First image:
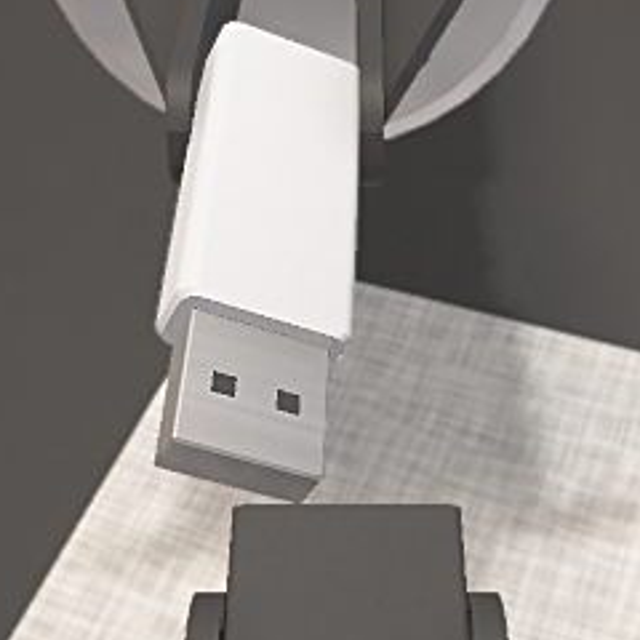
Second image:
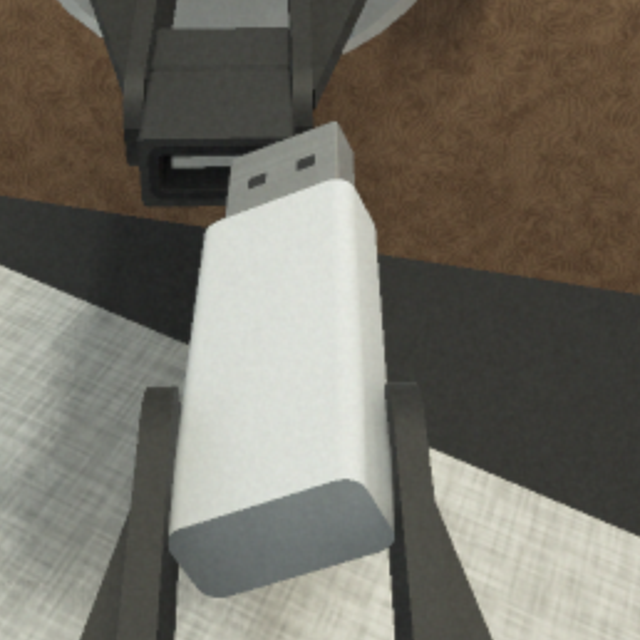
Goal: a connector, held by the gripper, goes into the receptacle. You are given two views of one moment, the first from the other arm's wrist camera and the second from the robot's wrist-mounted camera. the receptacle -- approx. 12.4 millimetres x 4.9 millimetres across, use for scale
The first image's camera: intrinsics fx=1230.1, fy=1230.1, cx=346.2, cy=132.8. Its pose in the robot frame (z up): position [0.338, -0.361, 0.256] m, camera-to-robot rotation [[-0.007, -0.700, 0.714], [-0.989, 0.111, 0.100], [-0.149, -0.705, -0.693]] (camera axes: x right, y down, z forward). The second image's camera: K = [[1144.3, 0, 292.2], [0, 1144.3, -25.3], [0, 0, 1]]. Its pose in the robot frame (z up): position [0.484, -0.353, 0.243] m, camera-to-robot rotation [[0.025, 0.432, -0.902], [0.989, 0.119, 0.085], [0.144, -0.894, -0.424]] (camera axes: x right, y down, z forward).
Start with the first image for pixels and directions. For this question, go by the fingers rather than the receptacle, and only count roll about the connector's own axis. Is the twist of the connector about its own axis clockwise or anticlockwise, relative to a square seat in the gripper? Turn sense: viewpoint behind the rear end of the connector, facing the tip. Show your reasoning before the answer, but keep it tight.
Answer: Across its tip, its midline runs from (161, 453) to (312, 493)
Square in the fingers, that would run from (157, 471) to (319, 476)
So it's rolled about 25° anticlockwise
Answer: anticlockwise
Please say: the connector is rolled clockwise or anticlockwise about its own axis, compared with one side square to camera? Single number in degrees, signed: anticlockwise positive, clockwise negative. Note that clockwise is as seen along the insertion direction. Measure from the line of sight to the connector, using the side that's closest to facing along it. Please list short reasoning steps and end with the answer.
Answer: Across its tip, its midline runs from (161, 453) to (312, 493)
Square to the camera, that would run from (157, 466) to (318, 481)
So it's rolled about 18° anticlockwise
Answer: +18
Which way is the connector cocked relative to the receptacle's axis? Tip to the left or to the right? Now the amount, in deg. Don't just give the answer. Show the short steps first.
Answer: Tip at (238, 474)
30 mm back along its center line: (270, 180)
If it were straight, that would be at (259, 190)
The difference has a component of 11.1 px to the right
At about 10.9 px/mm, that's 11.1 / 10.9 = 1.0 mm
Its rear end leans asin(1.0 / 30) = 2° that way, so its tip points to the left
Answer: 2° left
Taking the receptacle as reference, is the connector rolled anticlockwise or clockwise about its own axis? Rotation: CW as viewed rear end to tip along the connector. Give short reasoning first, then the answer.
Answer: Across its tip, its midline runs from (161, 453) to (312, 493)
Matched to the receptacle, that would run from (157, 471) to (319, 476)
So it's rolled about 25° anticlockwise
Answer: anticlockwise
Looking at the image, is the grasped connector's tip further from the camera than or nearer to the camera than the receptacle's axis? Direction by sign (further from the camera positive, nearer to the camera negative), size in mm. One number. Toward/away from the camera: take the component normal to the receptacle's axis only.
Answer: -3.8
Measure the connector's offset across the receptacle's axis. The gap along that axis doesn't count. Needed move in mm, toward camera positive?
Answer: -3.8 mm
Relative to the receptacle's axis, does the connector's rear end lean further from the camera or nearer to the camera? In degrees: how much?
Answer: 3° nearer
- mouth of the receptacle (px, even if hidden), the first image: (346, 537)
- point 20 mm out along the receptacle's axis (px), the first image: (346, 327)
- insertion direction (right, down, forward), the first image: [0.00, 0.67, -0.75]
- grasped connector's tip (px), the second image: (292, 155)
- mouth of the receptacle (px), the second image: (217, 172)
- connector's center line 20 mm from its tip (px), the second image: (287, 287)
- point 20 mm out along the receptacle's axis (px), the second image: (208, 308)
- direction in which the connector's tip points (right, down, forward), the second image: [0.02, -0.43, 0.90]
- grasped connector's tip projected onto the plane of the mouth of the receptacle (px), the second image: (291, 139)
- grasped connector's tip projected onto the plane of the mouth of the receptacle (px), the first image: (235, 507)
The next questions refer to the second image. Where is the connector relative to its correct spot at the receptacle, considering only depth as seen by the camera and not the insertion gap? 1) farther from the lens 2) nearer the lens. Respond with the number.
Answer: 2
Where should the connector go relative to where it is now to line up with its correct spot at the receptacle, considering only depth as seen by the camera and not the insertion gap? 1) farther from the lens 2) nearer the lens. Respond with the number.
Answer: 1
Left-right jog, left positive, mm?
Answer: 7.9 mm
